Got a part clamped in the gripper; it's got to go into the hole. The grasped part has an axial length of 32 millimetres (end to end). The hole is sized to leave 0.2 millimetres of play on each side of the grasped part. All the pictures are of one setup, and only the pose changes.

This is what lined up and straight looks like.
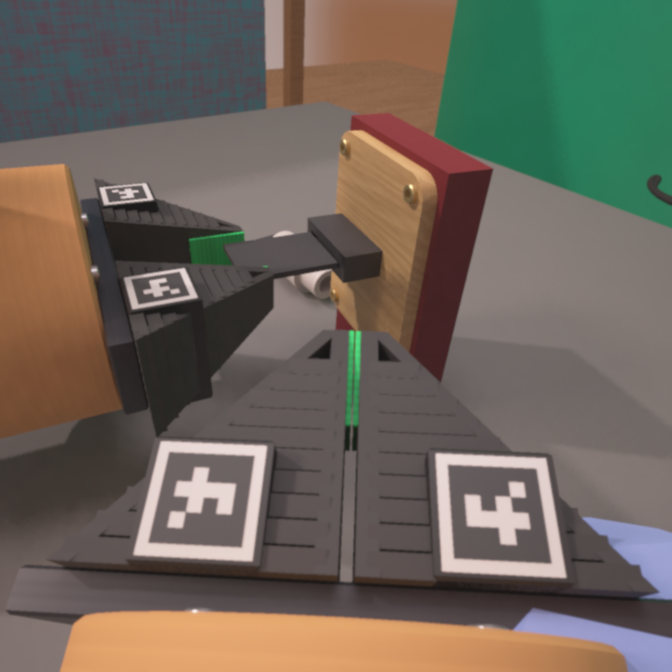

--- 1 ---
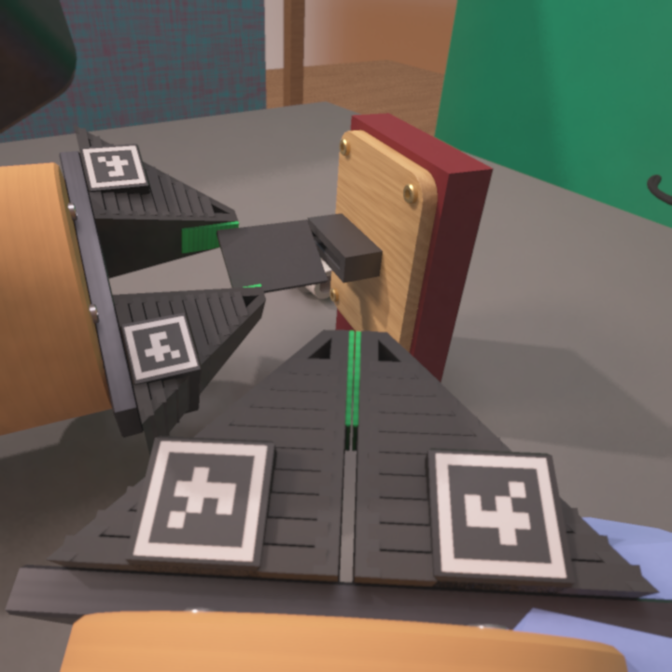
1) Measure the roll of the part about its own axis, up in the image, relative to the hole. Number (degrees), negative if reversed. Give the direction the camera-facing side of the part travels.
-33.1
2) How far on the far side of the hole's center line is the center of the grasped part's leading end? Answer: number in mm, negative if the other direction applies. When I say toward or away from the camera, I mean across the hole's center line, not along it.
0.0
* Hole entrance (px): (324, 248)
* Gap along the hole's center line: 3.0 mm

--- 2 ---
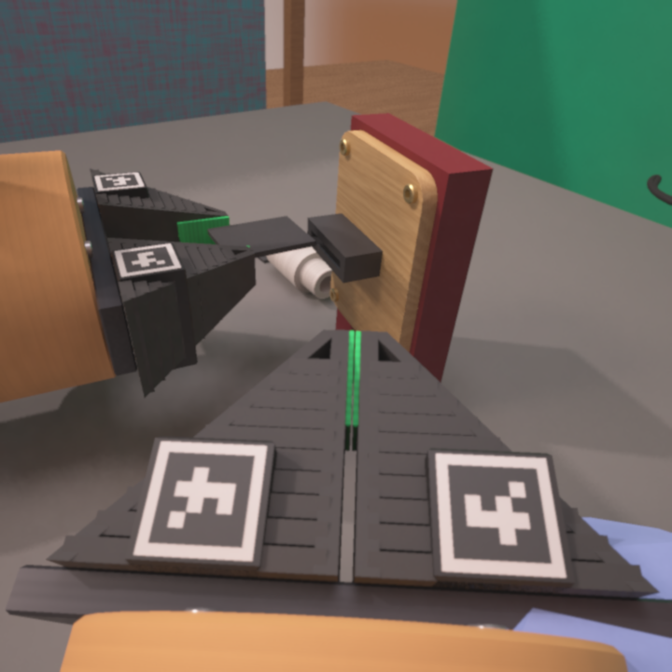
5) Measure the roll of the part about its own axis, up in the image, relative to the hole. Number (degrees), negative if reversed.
1.1
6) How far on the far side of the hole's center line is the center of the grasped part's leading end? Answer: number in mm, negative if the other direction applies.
17.6
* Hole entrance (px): (324, 248)
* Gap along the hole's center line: 1.1 mm

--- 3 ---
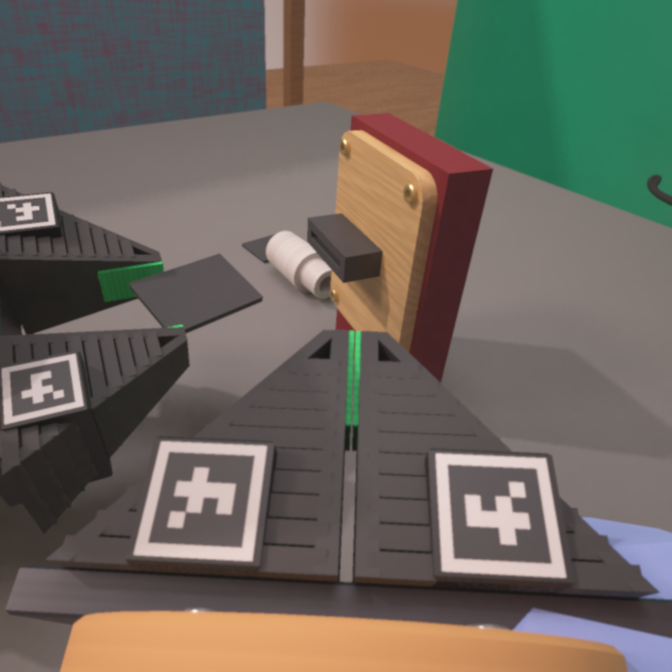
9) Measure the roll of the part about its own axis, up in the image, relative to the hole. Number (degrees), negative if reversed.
-13.1
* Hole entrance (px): (324, 248)
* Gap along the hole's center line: 30.8 mm

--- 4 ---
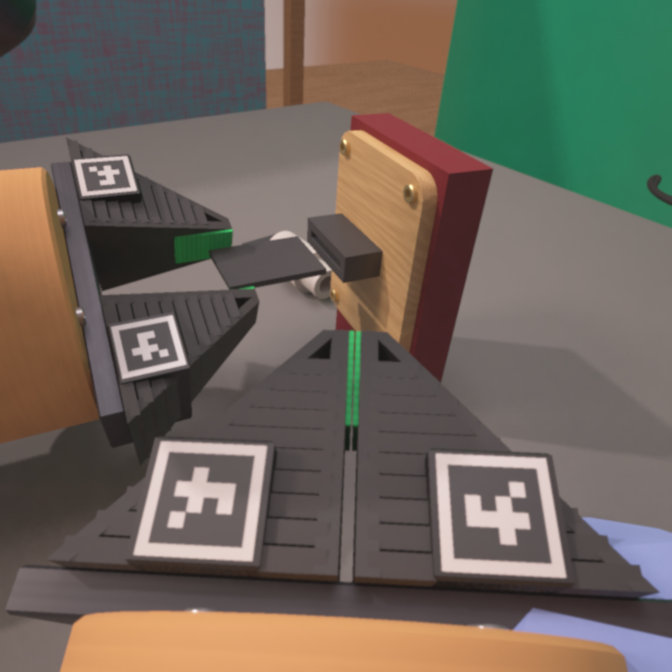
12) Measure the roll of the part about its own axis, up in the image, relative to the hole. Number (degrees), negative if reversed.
-0.9
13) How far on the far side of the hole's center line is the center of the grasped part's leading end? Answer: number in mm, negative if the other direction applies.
-2.4
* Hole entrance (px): (324, 248)
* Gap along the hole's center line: 6.0 mm

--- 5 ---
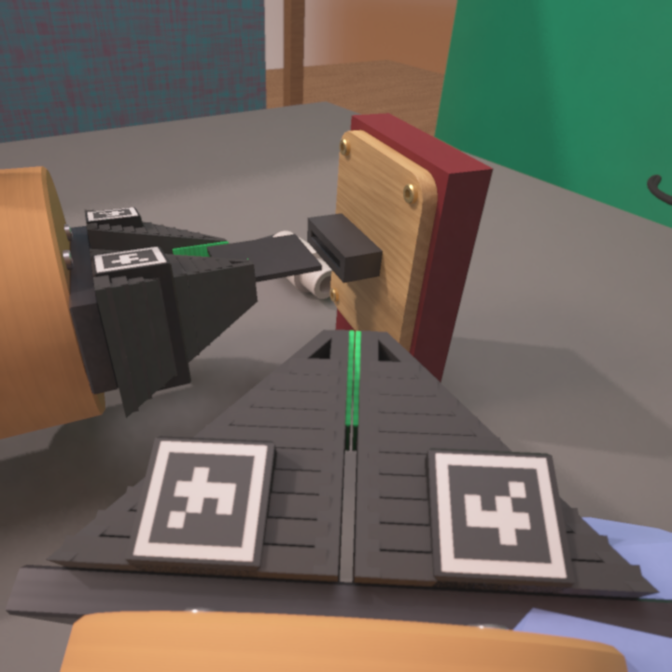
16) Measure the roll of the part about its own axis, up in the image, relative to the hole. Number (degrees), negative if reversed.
0.0
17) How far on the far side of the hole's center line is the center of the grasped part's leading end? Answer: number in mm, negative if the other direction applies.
0.0
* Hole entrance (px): (324, 248)
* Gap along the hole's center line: 6.0 mm

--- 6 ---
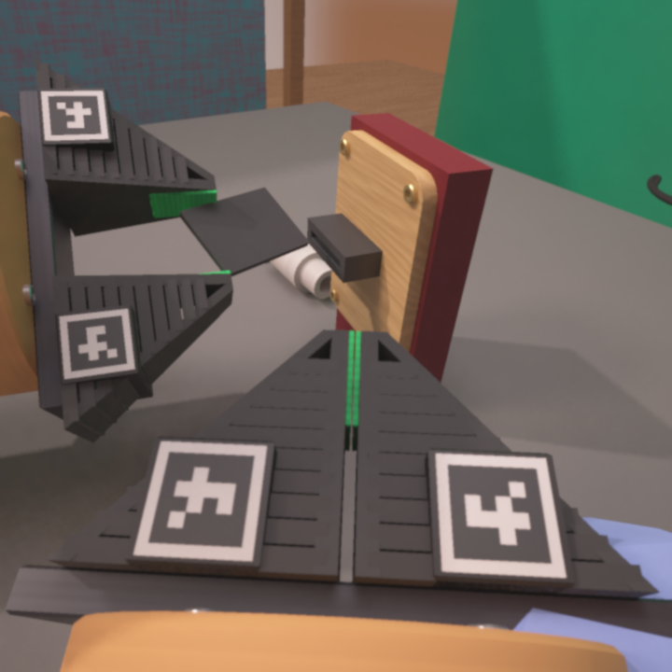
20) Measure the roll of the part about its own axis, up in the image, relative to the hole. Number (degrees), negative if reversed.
-28.1
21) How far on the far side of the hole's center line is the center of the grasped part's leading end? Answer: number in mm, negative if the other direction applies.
-6.6
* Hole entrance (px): (324, 248)
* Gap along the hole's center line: 14.2 mm
